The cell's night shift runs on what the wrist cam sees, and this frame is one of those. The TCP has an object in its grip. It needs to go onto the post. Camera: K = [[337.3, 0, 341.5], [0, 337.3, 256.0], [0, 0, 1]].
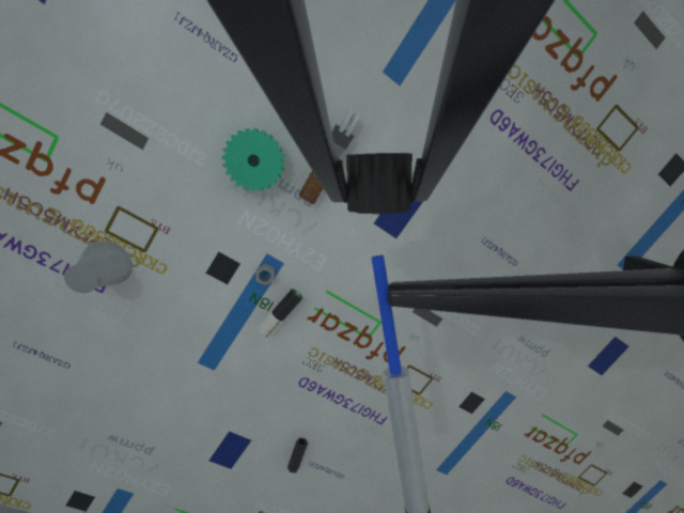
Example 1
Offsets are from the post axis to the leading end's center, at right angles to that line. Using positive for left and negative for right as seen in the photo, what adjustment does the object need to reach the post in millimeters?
+3.7 mm
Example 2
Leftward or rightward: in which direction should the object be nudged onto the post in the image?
Leftward
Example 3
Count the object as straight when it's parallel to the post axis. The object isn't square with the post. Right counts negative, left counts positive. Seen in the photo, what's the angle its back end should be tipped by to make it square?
9°
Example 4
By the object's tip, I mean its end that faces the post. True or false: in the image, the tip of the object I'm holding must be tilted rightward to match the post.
True
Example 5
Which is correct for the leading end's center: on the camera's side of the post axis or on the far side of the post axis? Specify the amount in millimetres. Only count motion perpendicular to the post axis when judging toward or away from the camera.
Hard to tell from this view: probably between 1.0 mm to the far side and 12.0 mm to the far side. A closer look or another angle would help.
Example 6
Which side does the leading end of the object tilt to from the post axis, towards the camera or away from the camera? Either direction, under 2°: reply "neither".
Away
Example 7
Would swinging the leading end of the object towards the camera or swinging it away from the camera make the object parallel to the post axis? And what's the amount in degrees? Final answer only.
4° towards
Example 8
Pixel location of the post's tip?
x=377, y=256
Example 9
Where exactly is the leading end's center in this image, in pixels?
x=378, y=209
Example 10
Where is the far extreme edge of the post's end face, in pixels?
x=377, y=255
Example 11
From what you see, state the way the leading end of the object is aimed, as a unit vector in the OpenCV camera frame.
[0.02, 0.97, 0.26]
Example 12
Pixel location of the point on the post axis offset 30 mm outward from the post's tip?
x=366, y=189
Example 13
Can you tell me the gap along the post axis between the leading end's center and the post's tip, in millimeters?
20.1
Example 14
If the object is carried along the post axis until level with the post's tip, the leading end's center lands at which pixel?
x=385, y=253
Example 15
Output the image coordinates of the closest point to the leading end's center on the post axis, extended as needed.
x=370, y=211
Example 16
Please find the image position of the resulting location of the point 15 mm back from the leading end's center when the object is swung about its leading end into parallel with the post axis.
x=373, y=175
